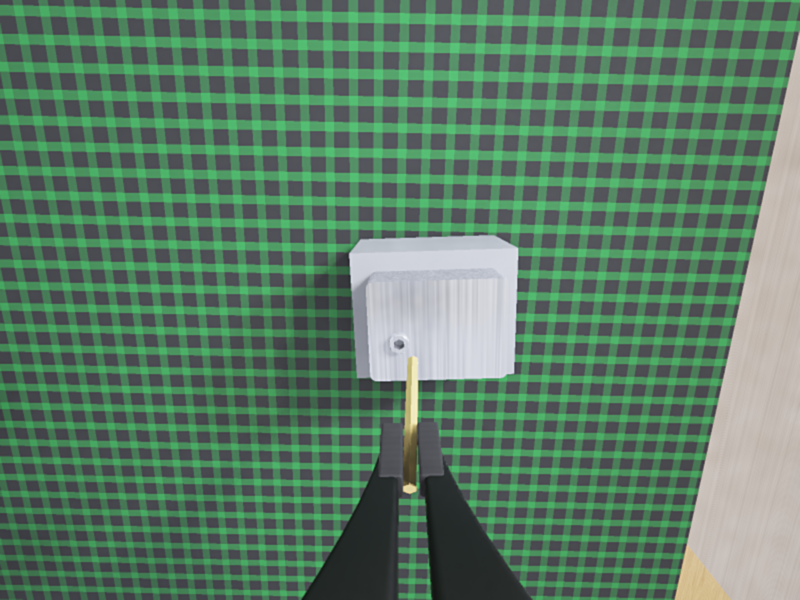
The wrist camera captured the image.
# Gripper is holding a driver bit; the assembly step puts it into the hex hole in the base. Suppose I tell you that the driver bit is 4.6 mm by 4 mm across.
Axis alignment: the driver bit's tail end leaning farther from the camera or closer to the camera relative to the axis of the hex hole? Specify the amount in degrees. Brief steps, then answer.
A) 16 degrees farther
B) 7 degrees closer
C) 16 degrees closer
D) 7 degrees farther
Tip at (412, 359)
50 mm back along its center line: (410, 465)
If it were straight, that would be at (416, 426)
The difference has a component of 43.1 px farther from the camera
At about 3.04 px/mm, that's 43.1 / 3.04 = 14.2 mm
Its tail end leans asin(14.2 / 50) = 16° that way, so its tip points closer to the camera
So: A
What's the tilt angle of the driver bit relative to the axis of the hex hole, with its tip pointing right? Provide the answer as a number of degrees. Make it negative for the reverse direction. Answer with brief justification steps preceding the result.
Tip at (412, 359)
50 mm back along its center line: (410, 465)
If it were straight, that would be at (416, 426)
The difference has a component of 6.9 px left
At about 3.43 px/mm, that's 6.9 / 3.43 = 2.0 mm
Its tail end leans asin(2.0 / 50) = 2° that way, so its tip points right
So: 2
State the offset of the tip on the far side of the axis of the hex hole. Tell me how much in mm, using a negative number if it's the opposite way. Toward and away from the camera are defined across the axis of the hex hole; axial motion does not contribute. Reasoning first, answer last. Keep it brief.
Tip at (412, 359), hex hole at (399, 344)
Gap along the axis ≈ 27.9 mm
Pushed straight in, it lands at (411, 336)
Its miss has a component of 7.8 px closer to the camera
Scale that way ≈ 2.07 px/mm
Offset = 7.8 / 2.07 = 3.8 mm
So: -3.8
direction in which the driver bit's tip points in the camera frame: [0.04, -0.51, 0.86]
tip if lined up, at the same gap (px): (398, 369)
